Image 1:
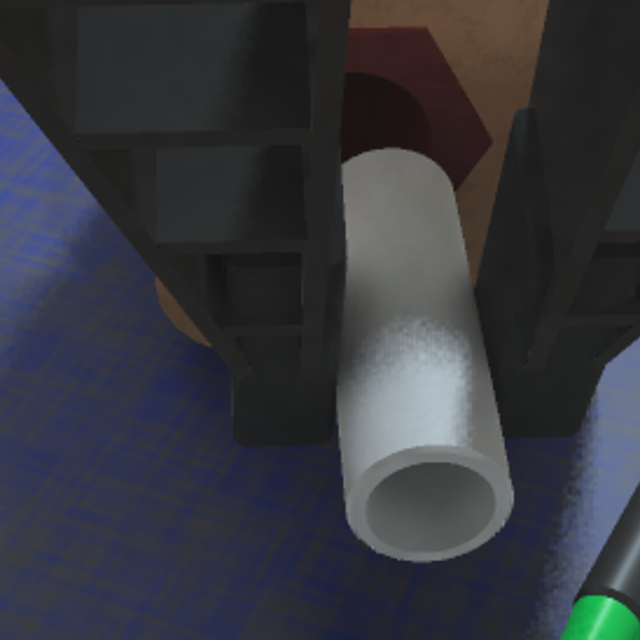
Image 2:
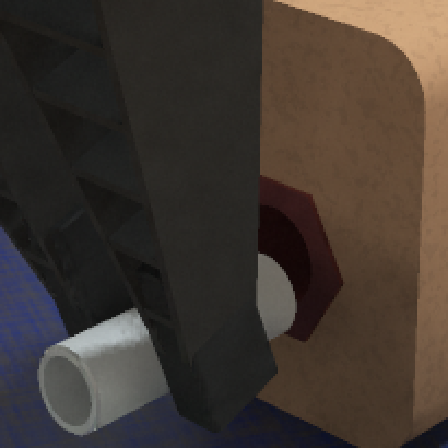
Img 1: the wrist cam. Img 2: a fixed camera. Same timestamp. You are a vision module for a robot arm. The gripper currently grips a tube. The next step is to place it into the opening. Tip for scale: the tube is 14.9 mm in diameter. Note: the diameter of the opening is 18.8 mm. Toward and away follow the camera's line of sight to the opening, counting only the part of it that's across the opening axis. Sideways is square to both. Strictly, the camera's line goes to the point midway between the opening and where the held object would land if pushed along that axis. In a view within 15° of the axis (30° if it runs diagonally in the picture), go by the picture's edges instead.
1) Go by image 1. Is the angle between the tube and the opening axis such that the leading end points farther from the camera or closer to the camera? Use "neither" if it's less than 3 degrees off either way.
neither
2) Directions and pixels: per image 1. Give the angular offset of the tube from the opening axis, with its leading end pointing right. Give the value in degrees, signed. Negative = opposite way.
1
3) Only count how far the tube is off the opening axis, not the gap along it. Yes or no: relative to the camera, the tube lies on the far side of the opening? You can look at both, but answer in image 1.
Yes
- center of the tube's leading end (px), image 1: [386, 206]
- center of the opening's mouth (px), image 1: [347, 147]
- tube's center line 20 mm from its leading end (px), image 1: [403, 323]
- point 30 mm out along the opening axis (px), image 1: [372, 320]
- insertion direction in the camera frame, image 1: [-0.06, -0.68, 0.73]
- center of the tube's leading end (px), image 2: [264, 293]
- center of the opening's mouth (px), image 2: [272, 255]
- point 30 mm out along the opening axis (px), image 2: [150, 314]
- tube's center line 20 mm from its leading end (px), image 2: [182, 334]
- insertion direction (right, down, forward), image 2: [0.64, -0.16, 0.75]
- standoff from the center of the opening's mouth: 5.9 mm
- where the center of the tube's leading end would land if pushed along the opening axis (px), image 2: [287, 282]
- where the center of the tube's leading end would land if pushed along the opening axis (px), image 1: [381, 175]
